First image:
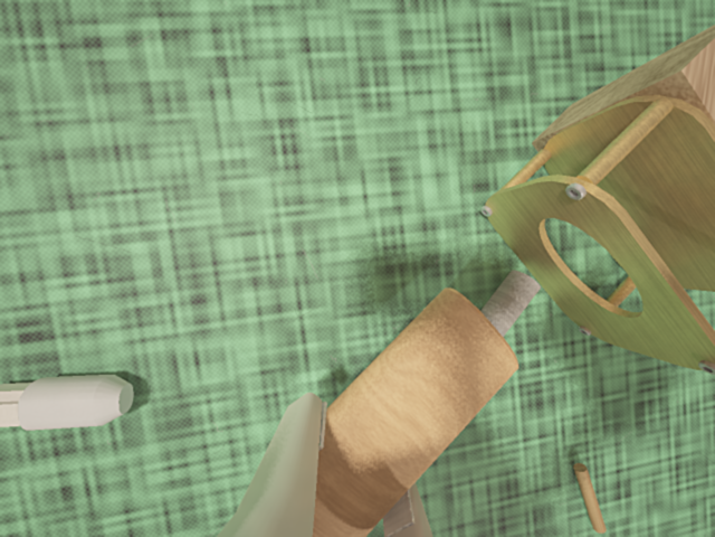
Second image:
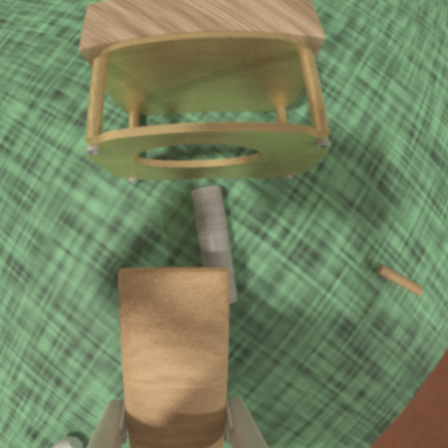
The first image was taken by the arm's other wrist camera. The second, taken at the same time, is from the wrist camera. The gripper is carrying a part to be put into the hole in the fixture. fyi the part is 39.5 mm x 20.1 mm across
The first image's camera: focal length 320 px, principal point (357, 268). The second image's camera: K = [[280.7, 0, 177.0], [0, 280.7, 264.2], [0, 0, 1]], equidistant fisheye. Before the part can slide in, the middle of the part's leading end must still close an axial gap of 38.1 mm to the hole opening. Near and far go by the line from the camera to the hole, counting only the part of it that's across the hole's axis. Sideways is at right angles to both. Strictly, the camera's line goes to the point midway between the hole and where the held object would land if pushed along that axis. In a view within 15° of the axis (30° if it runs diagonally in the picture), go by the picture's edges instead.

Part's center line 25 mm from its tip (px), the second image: (174, 337)
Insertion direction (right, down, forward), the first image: [0.72, -0.69, 0.07]

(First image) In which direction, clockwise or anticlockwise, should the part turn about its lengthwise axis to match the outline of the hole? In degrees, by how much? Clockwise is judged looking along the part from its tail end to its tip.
Anticlockwise, 8°

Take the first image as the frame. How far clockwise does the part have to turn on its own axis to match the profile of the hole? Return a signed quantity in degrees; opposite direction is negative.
-8
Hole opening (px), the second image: (196, 156)
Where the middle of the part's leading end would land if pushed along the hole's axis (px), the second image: (172, 161)
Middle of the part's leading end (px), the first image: (483, 327)
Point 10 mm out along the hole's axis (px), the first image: (567, 290)
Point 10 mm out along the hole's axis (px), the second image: (197, 184)

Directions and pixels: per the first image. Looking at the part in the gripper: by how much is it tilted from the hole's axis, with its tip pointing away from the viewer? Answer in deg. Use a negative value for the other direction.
2

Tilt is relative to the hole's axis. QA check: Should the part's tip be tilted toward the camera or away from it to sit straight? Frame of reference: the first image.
The tip should be tilted 2° toward the camera.
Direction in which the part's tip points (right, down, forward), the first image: [0.71, -0.69, 0.11]
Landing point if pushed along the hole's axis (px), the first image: (561, 248)
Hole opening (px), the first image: (588, 269)
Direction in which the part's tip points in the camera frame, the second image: [-0.01, -1.00, -0.02]
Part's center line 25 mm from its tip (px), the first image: (431, 382)

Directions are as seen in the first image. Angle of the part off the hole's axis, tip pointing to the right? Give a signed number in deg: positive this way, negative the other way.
-2

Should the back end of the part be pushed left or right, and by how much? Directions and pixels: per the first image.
Left, 2°
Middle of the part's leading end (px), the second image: (173, 267)

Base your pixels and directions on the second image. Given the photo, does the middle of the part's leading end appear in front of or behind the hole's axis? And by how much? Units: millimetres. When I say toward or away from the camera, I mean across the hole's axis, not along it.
Behind, 5.4 mm

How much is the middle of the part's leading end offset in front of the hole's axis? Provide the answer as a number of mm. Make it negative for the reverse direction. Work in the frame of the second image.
-5.4
